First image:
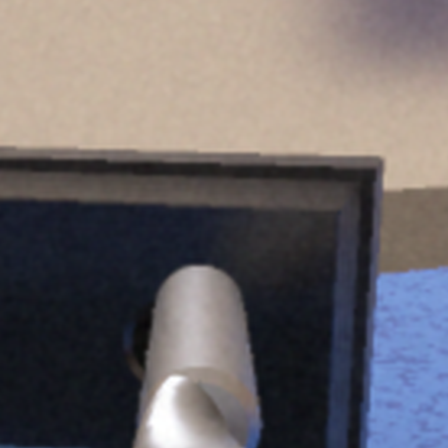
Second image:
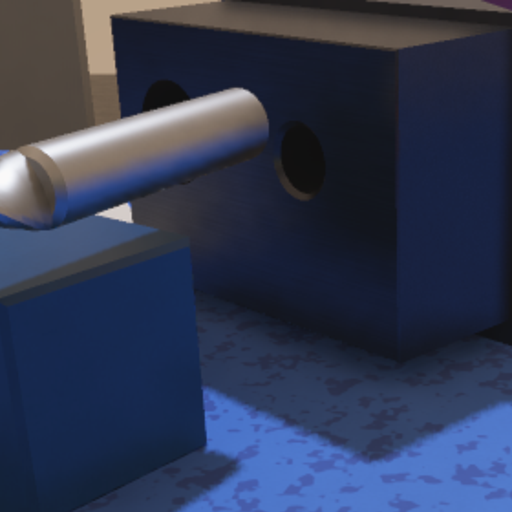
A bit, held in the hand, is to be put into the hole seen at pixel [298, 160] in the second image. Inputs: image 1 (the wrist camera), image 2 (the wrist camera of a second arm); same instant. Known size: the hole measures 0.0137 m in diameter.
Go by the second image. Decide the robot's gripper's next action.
Tilt the bit's back end 4° toward the top of the picture and 13° away from the viewer, pivoting on its leading end. Shift the bit 0.009 m toward the bottom of the picture and 0.013 m away from the viewer. Then slide it straight in.

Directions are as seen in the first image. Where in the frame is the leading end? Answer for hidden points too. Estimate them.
[199, 307]

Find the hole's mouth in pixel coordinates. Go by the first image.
[168, 346]

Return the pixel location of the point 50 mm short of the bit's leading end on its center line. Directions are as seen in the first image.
[199, 422]

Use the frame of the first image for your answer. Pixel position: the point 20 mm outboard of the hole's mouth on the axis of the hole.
[134, 380]

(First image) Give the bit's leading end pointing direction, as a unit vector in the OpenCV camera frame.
[0.00, -0.37, 0.93]

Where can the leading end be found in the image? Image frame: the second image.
[244, 122]

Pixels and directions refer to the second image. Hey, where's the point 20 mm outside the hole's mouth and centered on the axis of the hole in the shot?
[220, 179]

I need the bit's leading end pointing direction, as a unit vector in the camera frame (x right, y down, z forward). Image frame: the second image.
[0.55, -0.39, 0.74]

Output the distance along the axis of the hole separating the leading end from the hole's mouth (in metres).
0.022 m

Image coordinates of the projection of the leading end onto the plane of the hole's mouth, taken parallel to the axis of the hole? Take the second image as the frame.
[331, 104]

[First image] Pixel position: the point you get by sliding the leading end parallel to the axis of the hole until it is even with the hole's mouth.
[229, 277]
